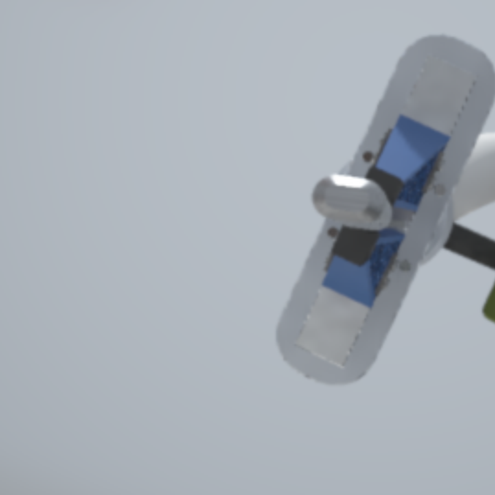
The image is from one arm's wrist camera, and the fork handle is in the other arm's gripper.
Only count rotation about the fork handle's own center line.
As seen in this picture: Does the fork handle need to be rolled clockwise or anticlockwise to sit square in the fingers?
clockwise
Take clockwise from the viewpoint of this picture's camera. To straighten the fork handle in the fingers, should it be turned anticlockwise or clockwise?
clockwise
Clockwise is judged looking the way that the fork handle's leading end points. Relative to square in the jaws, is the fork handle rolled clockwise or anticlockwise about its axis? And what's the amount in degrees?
17 degrees clockwise
